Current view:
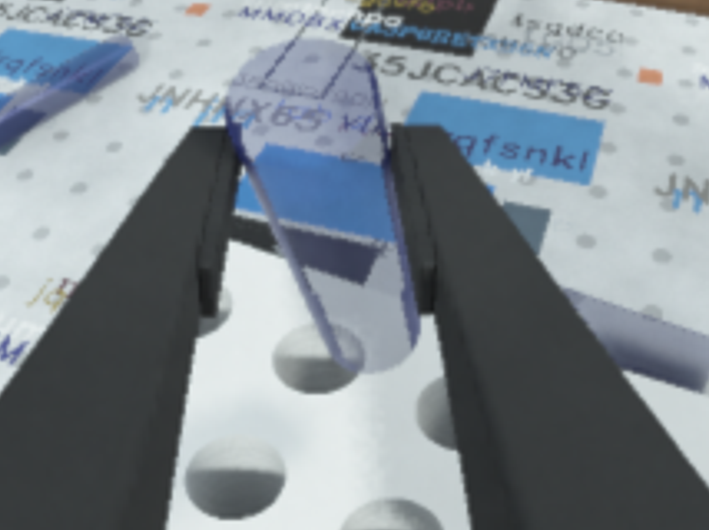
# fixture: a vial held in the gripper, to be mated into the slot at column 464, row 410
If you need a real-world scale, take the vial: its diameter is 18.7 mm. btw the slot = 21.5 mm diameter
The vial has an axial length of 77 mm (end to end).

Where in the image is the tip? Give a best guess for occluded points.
[371, 328]

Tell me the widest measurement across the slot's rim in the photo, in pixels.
99 px

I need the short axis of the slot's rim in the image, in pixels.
79 px

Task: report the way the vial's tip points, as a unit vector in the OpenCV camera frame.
[0.15, 0.51, 0.85]

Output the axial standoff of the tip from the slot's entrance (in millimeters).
32 mm

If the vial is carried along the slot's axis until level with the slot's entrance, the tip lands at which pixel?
[377, 425]

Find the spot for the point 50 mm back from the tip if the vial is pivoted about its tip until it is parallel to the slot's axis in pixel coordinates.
[358, 114]

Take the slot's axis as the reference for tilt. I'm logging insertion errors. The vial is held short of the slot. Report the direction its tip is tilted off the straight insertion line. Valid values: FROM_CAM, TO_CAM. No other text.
FROM_CAM

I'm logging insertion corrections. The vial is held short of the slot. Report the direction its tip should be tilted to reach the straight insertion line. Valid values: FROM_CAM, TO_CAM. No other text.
TO_CAM

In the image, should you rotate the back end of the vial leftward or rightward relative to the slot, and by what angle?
Rightward, 3°

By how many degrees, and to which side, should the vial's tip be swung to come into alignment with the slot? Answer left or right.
3 degrees, left

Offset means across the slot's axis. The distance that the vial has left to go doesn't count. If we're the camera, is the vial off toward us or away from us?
toward us

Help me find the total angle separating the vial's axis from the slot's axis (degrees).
21 degrees
